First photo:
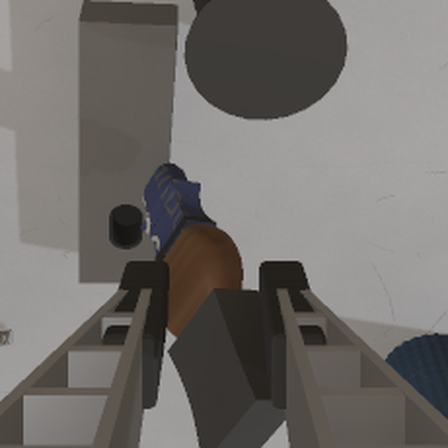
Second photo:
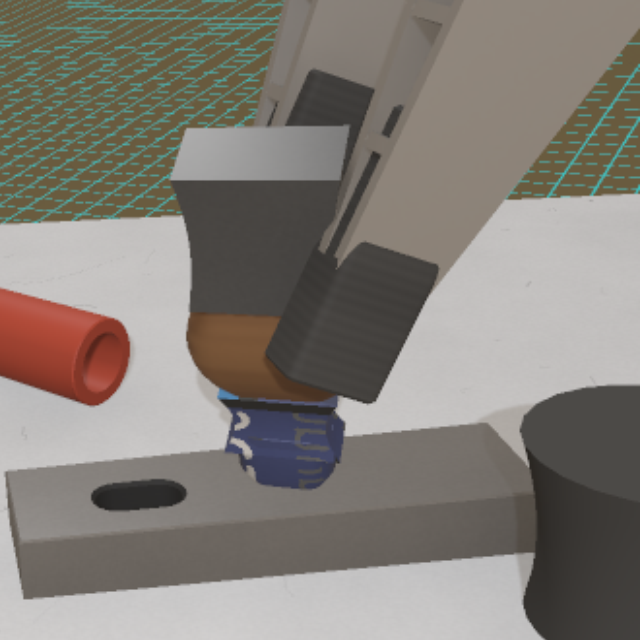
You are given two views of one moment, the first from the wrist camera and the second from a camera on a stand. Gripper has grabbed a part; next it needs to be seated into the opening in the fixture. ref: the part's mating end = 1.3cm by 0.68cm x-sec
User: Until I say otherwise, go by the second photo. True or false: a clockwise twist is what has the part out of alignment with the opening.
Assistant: True
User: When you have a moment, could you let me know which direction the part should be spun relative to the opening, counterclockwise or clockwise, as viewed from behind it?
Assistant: Counterclockwise
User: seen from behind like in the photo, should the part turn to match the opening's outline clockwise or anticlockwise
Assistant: anticlockwise
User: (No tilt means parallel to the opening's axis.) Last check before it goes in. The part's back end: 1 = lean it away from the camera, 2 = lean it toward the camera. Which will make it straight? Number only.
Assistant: 1
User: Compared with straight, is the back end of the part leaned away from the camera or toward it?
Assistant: Toward the camera
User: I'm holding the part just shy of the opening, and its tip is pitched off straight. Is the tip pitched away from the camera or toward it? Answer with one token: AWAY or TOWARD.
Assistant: AWAY
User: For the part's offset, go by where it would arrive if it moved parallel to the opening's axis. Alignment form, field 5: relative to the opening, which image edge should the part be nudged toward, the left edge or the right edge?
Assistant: Left edge
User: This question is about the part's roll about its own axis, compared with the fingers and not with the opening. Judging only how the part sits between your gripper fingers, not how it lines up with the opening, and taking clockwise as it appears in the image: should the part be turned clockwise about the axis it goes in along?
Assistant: No
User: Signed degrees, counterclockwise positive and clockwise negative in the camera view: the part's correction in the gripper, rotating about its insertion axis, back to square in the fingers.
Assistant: 30.2°
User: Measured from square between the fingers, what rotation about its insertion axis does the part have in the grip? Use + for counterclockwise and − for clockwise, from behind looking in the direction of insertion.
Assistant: -30.2°
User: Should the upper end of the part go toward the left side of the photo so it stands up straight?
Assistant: No
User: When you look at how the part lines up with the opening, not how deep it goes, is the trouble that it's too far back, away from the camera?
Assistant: No
